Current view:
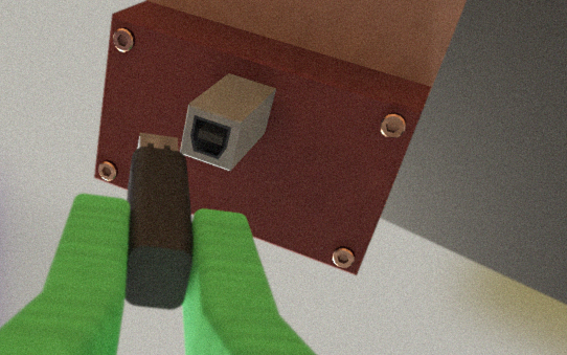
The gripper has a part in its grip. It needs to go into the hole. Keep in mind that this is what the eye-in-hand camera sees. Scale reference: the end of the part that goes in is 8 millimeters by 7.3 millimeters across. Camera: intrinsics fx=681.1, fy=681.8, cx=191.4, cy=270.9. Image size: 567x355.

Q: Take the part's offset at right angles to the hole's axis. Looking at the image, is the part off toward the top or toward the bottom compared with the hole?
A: It's off toward the top of the image.
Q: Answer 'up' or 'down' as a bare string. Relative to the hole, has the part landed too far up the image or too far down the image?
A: up
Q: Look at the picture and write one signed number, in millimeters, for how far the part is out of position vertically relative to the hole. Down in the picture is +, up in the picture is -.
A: -5.1 mm
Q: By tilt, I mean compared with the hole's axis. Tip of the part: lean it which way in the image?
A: Right
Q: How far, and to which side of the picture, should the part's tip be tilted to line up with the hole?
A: 24.7° to the right
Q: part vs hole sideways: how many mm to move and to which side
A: 3.1 mm, right
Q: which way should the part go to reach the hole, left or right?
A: right
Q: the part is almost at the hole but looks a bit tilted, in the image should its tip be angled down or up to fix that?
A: its tip should be angled down.
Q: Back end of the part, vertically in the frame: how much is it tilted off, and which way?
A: 4.2°, down
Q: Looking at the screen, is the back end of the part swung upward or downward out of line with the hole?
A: downward
